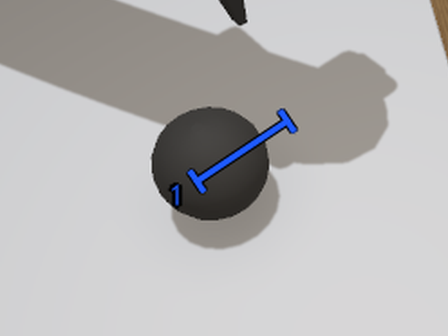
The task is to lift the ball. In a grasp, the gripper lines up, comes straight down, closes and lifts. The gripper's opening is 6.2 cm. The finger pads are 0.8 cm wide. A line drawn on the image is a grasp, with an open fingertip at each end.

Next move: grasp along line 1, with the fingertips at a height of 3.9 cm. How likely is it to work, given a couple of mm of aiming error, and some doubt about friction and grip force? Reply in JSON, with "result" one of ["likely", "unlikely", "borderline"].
{"result": "unlikely"}
